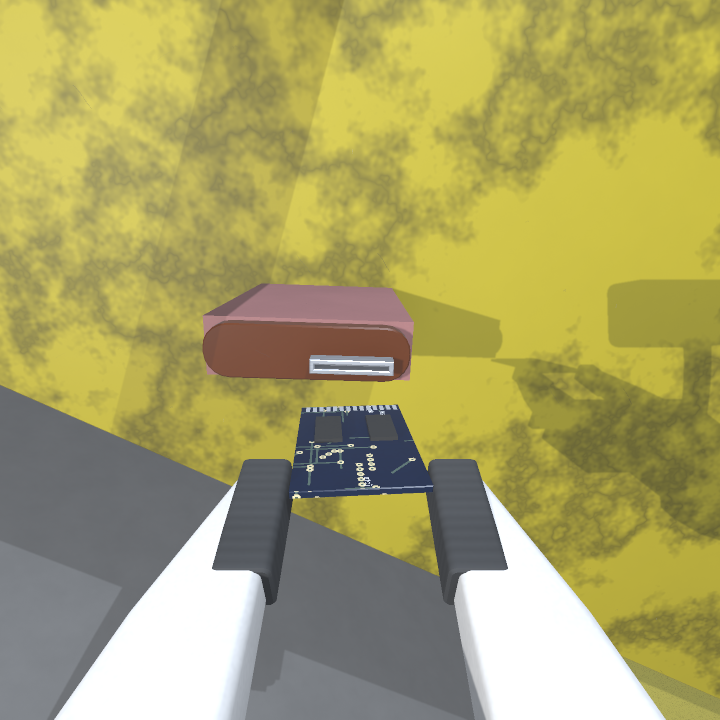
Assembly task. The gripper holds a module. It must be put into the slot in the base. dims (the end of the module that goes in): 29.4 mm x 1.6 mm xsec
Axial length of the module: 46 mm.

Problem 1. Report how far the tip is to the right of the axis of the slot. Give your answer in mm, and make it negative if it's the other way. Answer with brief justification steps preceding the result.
Tip at (350, 408), slot at (351, 368)
Gap along the axis ≈ 40.2 mm
Pushed straight in, it lands at (351, 367)
Its miss has a component of 0.2 px left
Scale that way ≈ 2.52 px/mm
Offset = 0.2 / 2.52 = 0.1 mm
Final answer: -0.1
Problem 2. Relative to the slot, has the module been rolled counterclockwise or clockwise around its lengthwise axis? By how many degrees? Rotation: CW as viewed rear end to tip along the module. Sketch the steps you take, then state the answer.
Across its tip, its midline runs from (301, 409) to (397, 406)
Matched to the slot, that would run from (301, 408) to (397, 408)
So it's rolled about 2° counterclockwise
Final answer: counterclockwise, 2°
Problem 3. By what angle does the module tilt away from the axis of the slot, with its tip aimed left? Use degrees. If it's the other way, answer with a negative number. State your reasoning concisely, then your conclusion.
Tip at (350, 408)
30 mm back along its center line: (356, 455)
If it were straight, that would be at (348, 458)
The difference has a component of 8.1 px right
At about 4.19 px/mm, that's 8.1 / 4.19 = 1.9 mm
Its rear end leans asin(1.9 / 30) = 4° that way, so its tip points left
Final answer: 4
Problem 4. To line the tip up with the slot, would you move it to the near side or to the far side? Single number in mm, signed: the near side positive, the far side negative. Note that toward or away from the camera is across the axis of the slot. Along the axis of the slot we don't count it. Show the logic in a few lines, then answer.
Tip at (350, 408), slot at (351, 368)
Gap along the axis ≈ 40.2 mm
Pushed straight in, it lands at (351, 367)
Its miss has a component of 0.1 px to the near side
Scale that way ≈ 2.39 px/mm
Offset = 0.1 / 2.39 = 0.0 mm
Final answer: 0.0
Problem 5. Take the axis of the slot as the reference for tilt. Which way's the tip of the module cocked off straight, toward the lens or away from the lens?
Away
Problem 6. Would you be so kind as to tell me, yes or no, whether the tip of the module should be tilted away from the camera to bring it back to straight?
No
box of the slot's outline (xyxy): [314, 364, 389, 371]
